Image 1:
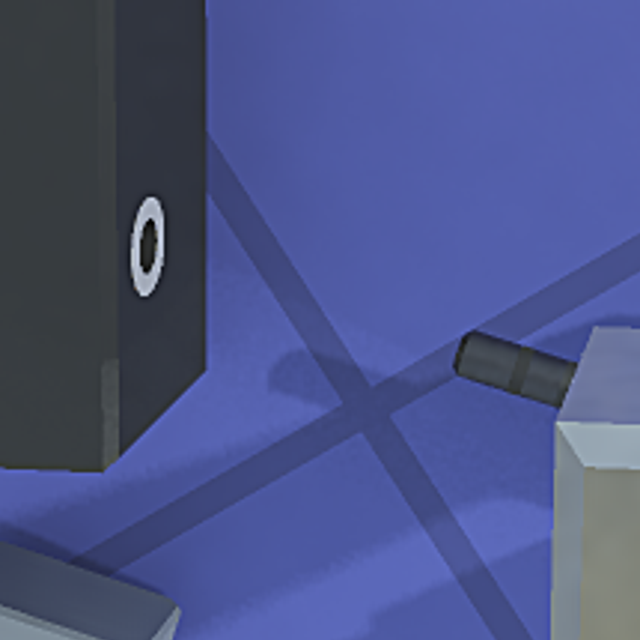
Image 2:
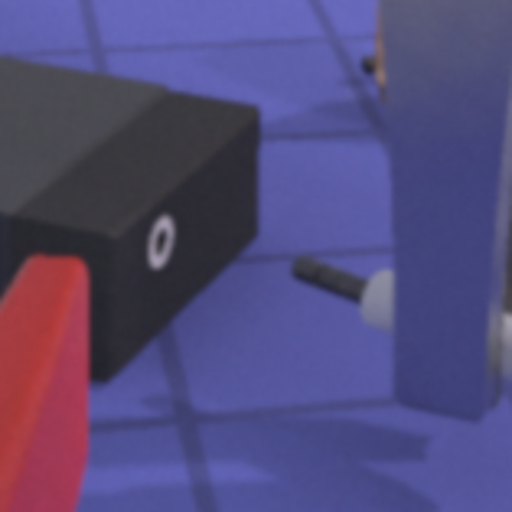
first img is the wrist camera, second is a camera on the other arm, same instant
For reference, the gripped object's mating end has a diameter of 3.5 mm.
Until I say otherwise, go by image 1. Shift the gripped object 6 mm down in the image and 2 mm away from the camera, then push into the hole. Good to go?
Not yet. That move goes the wrong way. Swing the gripped object's back end 15° up in the image and 5° toward the camera, pivoting on its tip. Move the gripped object 6 mm up in the image and 2 mm away from the camera. Then guide it straight in.
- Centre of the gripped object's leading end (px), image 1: [458, 350]
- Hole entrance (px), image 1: [147, 246]
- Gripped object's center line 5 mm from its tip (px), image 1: [525, 372]
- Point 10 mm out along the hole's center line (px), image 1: [285, 252]
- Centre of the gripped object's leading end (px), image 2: [296, 266]
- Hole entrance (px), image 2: [160, 242]
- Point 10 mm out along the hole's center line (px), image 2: [224, 254]
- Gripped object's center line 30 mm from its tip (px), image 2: [476, 335]
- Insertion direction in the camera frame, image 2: [-0.94, -0.11, 0.32]
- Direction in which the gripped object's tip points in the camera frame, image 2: [-0.81, -0.17, 0.56]
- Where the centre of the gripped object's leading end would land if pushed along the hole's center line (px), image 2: [142, 235]
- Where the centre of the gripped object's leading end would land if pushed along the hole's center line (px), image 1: [132, 335]
